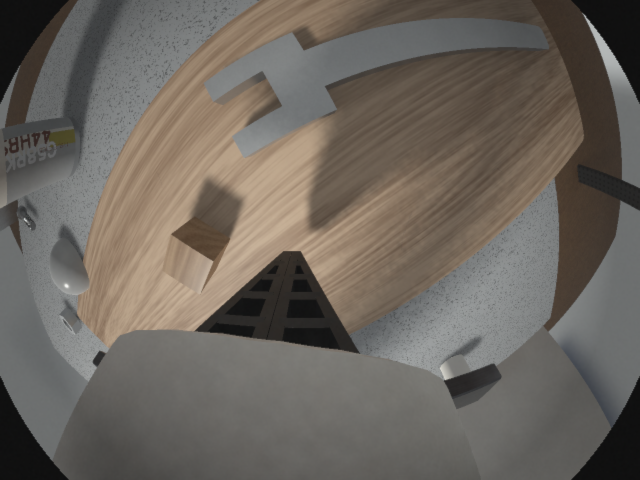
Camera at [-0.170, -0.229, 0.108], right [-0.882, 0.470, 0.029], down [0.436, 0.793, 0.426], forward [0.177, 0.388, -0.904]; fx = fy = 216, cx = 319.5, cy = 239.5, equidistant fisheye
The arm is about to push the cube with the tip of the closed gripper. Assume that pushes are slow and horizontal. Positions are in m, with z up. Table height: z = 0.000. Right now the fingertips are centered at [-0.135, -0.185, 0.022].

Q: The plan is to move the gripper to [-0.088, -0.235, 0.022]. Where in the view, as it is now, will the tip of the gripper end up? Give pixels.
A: [167, 228]

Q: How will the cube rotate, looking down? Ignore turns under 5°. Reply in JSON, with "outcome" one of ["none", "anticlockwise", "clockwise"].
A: {"outcome": "anticlockwise"}

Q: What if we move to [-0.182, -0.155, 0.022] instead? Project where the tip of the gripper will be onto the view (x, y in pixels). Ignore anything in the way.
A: [403, 272]

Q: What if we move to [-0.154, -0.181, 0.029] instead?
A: [335, 266]

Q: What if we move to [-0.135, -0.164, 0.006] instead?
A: [314, 280]

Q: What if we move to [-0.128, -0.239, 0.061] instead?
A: [160, 202]
